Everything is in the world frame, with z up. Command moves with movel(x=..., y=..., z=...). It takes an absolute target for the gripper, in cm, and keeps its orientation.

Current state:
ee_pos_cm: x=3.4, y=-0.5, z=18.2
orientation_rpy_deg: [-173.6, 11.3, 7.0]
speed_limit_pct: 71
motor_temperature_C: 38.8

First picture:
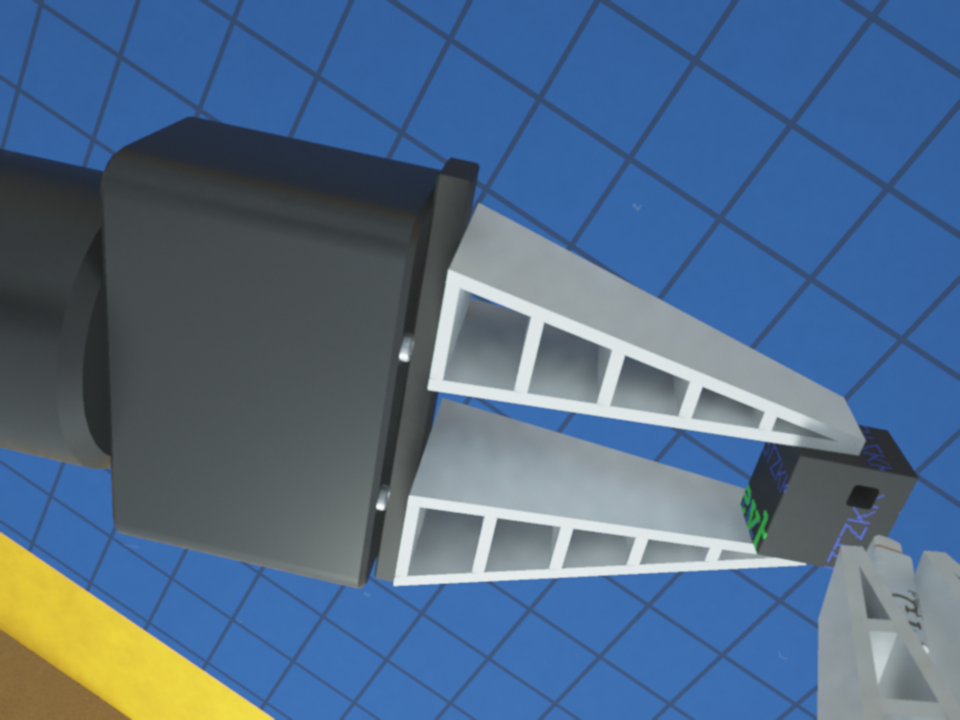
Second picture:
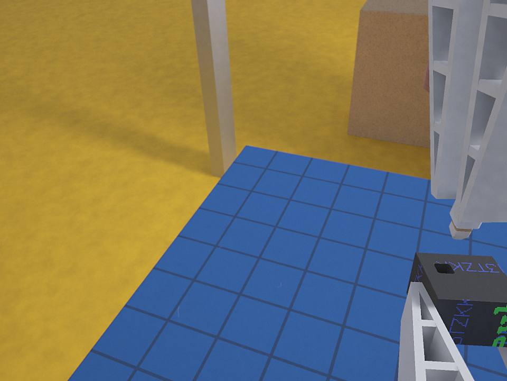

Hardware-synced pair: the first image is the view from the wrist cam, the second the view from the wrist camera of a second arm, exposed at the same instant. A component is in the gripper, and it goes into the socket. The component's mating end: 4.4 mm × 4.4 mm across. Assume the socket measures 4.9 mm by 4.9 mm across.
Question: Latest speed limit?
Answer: 71%
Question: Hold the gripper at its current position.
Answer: movel(x=3.4, y=-0.5, z=18.2)
